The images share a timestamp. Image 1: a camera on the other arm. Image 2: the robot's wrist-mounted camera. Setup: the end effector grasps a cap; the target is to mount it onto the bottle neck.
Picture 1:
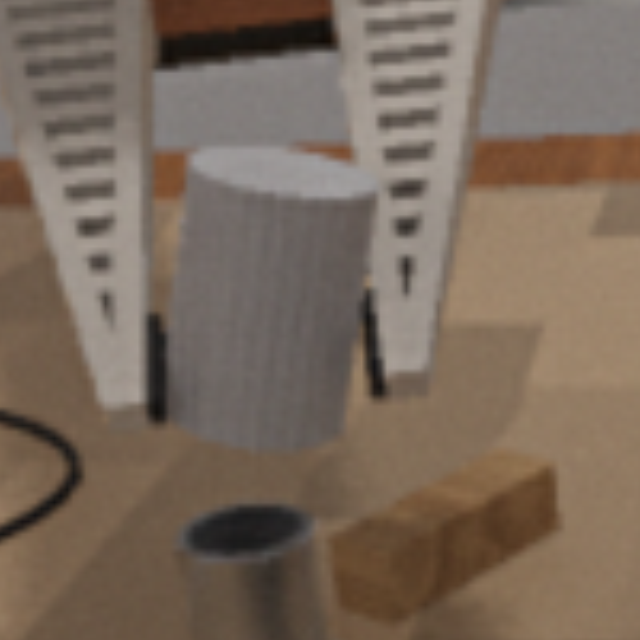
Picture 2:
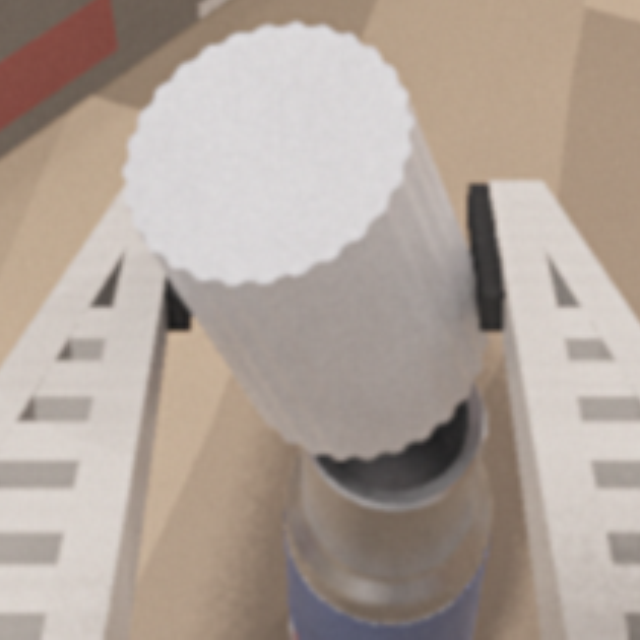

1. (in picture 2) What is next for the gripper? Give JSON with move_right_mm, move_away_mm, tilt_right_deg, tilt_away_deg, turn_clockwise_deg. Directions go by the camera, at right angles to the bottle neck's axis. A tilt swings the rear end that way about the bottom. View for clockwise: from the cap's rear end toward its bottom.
{"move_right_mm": 2.8, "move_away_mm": -0.3, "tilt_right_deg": 15, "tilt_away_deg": 1, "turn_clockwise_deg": 0}
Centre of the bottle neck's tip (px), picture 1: (244, 529)
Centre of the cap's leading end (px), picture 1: (251, 414)
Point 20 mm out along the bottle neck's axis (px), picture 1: (220, 367)
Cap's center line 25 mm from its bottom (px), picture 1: (280, 201)
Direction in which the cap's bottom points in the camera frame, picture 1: [-0.15, 0.97, 0.20]
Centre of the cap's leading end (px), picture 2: (363, 332)
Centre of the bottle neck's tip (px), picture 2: (393, 414)
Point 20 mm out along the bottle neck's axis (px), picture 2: (399, 303)
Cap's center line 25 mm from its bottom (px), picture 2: (279, 171)
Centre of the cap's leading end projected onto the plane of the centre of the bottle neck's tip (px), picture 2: (361, 409)
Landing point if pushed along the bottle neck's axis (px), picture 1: (268, 528)
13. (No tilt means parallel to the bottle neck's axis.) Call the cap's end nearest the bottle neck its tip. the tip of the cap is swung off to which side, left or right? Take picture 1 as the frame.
left
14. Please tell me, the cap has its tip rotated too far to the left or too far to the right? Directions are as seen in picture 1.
Too far to the left.
